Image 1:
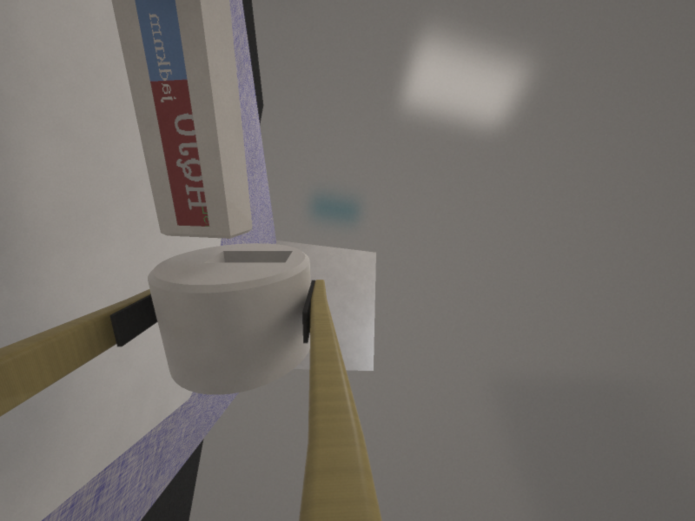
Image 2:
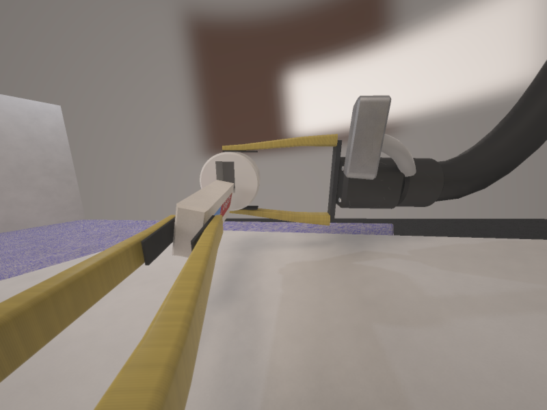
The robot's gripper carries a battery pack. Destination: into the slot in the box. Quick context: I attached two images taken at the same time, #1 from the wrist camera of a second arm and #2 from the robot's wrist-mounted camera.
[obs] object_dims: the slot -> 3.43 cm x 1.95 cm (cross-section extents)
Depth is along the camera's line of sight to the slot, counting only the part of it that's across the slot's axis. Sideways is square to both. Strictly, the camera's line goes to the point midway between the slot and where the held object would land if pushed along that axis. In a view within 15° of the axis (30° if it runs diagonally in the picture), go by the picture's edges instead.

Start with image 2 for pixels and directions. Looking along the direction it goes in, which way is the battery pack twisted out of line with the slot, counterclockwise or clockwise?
It's twisted 11° clockwise out of line.
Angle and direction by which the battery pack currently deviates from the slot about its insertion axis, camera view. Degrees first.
11° clockwise
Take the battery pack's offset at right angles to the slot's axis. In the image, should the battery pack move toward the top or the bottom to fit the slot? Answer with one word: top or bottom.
top
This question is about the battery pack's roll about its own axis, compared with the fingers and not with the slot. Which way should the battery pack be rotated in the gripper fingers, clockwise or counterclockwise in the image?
Counterclockwise
